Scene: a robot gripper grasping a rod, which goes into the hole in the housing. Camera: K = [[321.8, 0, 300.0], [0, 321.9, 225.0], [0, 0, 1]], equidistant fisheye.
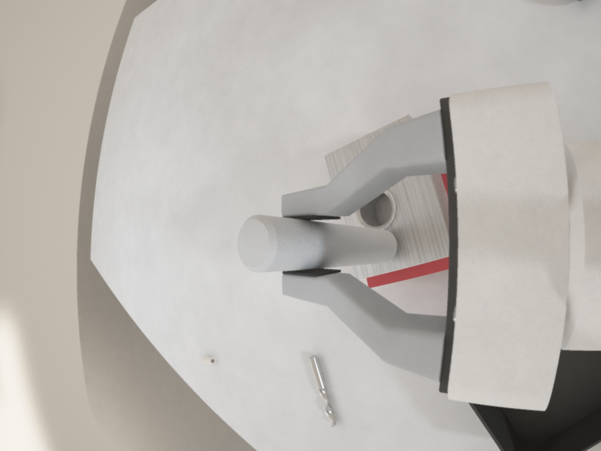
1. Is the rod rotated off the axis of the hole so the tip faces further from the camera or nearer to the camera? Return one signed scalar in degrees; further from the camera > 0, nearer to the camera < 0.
0

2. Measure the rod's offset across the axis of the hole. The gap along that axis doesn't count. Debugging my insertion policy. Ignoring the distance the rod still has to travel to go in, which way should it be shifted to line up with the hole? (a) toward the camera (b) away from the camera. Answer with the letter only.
b

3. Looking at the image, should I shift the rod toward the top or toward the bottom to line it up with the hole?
Shift it toward the top of the image.

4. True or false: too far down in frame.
True

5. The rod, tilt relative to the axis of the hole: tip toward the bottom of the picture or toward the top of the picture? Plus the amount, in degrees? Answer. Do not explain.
3° down

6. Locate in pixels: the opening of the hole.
(374, 208)

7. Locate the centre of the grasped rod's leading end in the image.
(383, 246)

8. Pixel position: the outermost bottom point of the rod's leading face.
(382, 259)

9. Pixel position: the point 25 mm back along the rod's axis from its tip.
(364, 246)

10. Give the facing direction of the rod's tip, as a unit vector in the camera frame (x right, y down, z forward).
[0.63, 0.06, 0.77]

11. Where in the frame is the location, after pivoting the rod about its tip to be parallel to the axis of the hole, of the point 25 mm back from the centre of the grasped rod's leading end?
(364, 248)

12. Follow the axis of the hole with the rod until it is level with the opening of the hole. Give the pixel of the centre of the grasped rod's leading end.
(385, 246)

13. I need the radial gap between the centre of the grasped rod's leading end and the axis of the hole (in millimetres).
25.3
